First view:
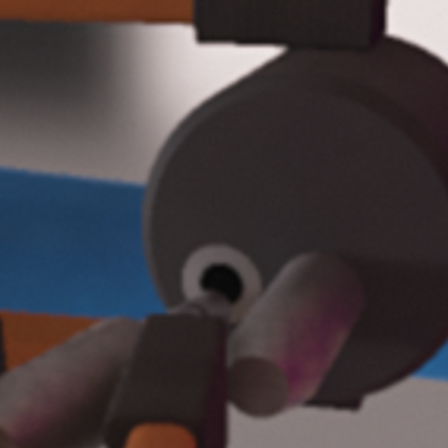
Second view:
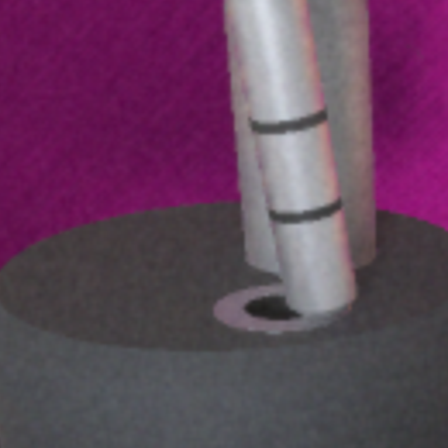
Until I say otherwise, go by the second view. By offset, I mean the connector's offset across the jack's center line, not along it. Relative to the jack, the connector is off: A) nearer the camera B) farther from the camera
A
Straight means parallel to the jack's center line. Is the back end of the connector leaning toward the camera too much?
Yes
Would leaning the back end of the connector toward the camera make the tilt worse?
Yes
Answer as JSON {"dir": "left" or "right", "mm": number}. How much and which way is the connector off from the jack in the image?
{"dir": "right", "mm": 3.6}
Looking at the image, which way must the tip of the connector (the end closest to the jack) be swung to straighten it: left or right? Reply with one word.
left
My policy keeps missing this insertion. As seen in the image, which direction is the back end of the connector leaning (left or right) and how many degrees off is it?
Left, 7 degrees
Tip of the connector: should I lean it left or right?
Left.
